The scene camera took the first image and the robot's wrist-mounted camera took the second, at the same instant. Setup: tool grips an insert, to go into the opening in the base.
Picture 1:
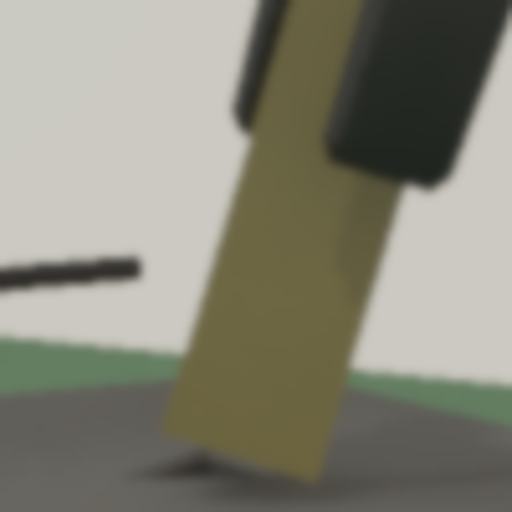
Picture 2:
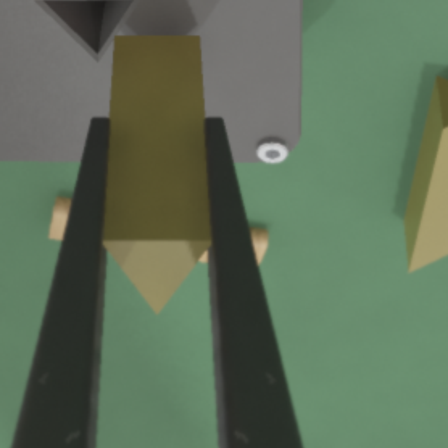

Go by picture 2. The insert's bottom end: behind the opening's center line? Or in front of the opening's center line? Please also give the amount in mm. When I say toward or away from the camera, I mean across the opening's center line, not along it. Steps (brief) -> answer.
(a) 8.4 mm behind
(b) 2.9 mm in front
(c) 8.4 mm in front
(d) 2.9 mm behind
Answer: Picture 2: tip at (157, 56), opening at (90, 21)
Picture 1: tip at (237, 453), opening at (214, 468)
Let g be the gap along the axis, d the offset away from picture 2's camera, and s the offset to the right in picture 2
s ≈ 12.2 mm
In picture 2 it looks 4.3 mm out along the axis: 0.72 g + 0.69 d - 0.03 s = 4.3
In picture 1 it looks 1.4 mm out along the axis: 0.98 g - 0.07 d - 0.17 s = 1.4
Solving: g = 3.7 mm, d = 2.9 mm
So: d
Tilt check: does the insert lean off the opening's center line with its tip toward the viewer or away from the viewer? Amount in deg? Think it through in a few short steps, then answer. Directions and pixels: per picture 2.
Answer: If it were straight, the insert would be seen about 48° from end-on
It's seen about 31° from end-on
Its back end leans 48 - 31 = 17° toward the viewer, so its tip points away from the viewer
So: 17 degrees away
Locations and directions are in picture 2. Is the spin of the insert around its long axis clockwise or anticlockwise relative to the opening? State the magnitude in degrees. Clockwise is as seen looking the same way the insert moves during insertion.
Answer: 4 degrees clockwise
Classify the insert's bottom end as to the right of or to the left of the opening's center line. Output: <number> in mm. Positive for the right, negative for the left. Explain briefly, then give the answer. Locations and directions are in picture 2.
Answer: Tip at (157, 56), opening at (90, 21)
Gap along the axis ≈ 3.7 mm
Pushed straight in, it lands at (158, 41)
Its miss has a component of 69.7 px to the right
Scale that way ≈ 5.73 px/mm
Offset = 69.7 / 5.73 = 12.2 mm
So: 12.2
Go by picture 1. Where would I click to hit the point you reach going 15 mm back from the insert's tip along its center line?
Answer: (284, 296)
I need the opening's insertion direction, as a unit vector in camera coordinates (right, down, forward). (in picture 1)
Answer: [0.00, 1.00, 0.02]
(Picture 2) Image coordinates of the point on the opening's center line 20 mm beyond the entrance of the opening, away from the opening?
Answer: (77, 110)
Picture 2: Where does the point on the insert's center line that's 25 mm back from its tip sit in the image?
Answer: (157, 139)
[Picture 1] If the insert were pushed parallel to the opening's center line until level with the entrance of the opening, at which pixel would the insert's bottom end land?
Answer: (237, 493)
